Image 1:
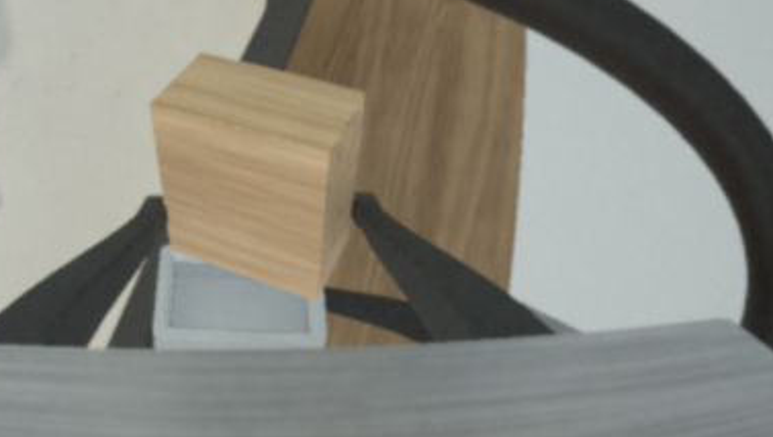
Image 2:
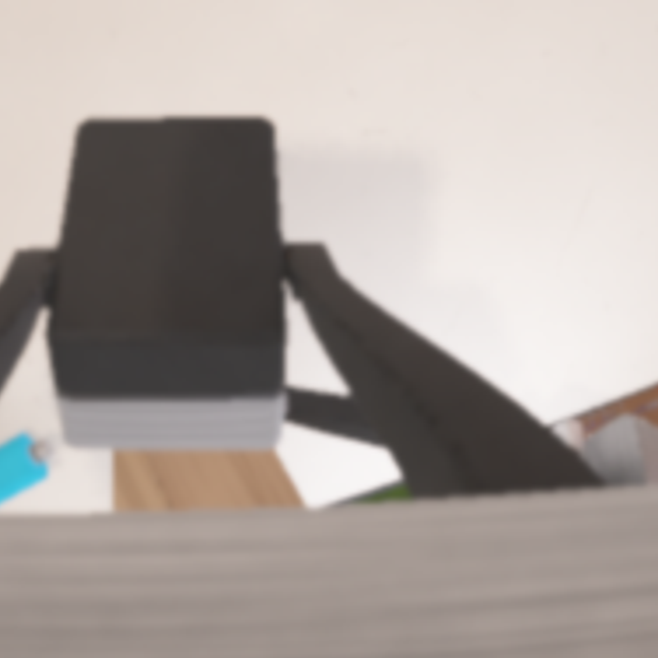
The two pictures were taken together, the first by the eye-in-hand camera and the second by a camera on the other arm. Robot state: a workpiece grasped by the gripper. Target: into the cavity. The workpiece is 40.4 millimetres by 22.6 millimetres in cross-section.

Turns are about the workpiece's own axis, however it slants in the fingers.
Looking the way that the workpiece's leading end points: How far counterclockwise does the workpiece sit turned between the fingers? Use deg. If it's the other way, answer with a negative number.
-26
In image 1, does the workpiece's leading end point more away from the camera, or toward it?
away
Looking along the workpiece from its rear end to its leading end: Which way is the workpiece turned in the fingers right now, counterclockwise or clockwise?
clockwise
